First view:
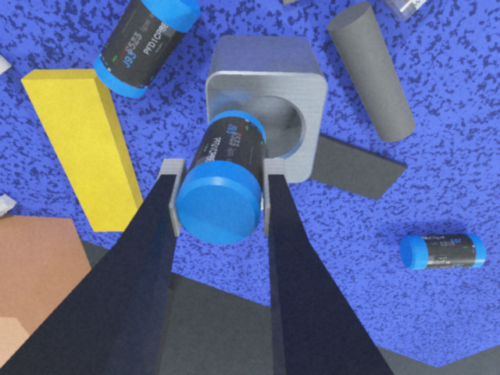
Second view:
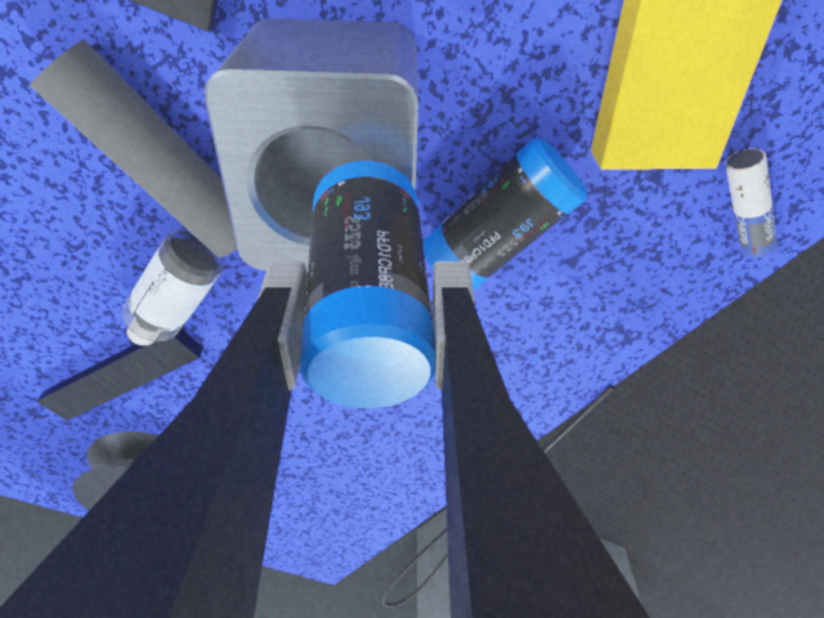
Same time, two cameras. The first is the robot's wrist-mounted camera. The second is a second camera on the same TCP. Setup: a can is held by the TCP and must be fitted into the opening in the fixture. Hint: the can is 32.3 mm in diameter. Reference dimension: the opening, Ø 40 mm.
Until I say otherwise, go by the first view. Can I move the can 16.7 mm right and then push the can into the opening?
No. Swing the can's back end 3.9 degrees right and 6.8 degrees away from the camera, pivoting on its leading end. Then make that move, and slide it straight in.

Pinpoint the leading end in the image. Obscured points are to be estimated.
x=235, y=137

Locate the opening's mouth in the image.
x=266, y=132

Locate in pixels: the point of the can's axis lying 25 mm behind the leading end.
x=230, y=160

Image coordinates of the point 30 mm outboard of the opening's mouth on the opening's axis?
x=268, y=165

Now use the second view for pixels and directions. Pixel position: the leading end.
x=366, y=201

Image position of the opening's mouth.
x=315, y=191

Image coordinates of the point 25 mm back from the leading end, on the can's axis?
x=367, y=255

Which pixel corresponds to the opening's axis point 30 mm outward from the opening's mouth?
x=301, y=244

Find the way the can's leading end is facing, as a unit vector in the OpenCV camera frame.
[-0.07, -0.73, 0.68]

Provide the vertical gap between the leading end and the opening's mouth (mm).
5.8 mm

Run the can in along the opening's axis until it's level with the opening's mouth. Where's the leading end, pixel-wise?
x=367, y=192

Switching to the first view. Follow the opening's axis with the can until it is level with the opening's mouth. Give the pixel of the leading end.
x=236, y=131
